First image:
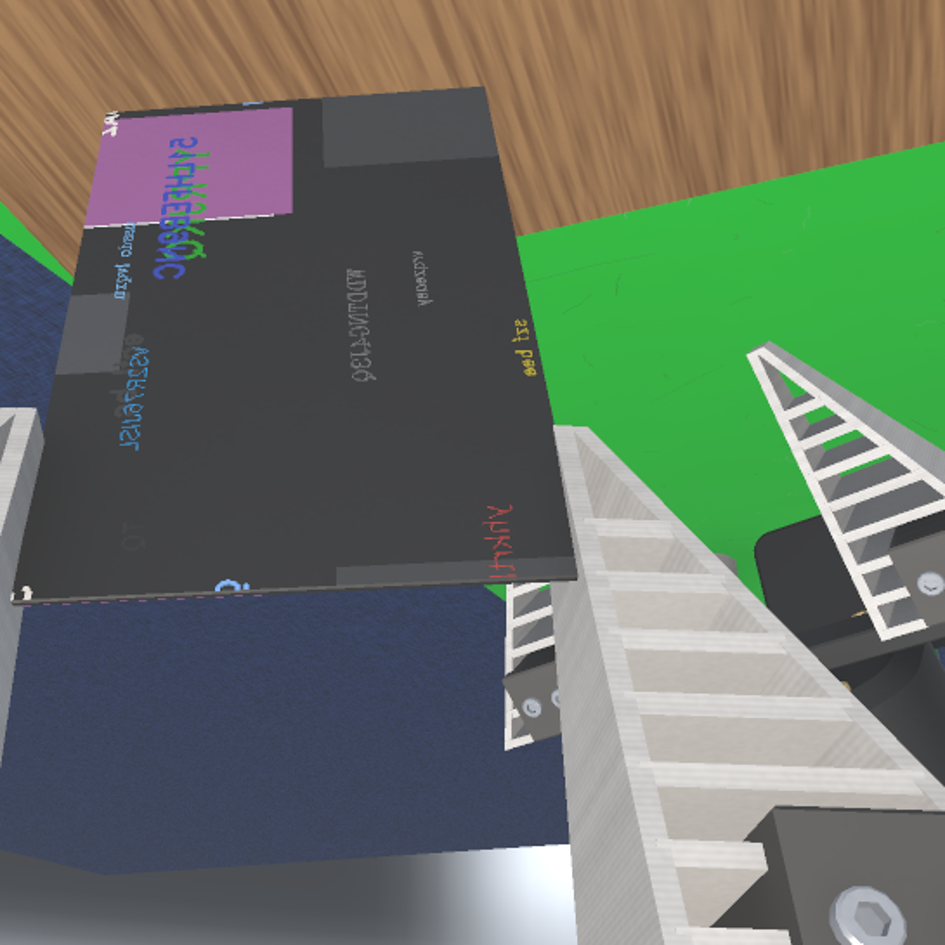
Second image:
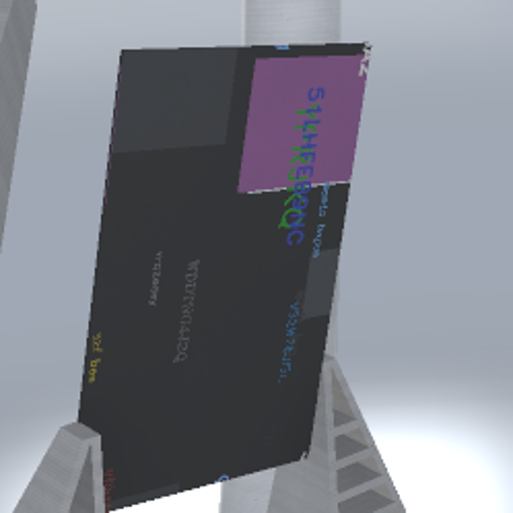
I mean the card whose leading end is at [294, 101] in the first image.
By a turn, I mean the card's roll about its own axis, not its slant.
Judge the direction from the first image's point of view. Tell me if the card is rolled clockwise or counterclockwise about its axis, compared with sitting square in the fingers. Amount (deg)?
Counterclockwise, 6 deg
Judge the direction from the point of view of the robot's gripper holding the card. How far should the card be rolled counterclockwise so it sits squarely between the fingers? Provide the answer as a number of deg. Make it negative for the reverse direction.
-6
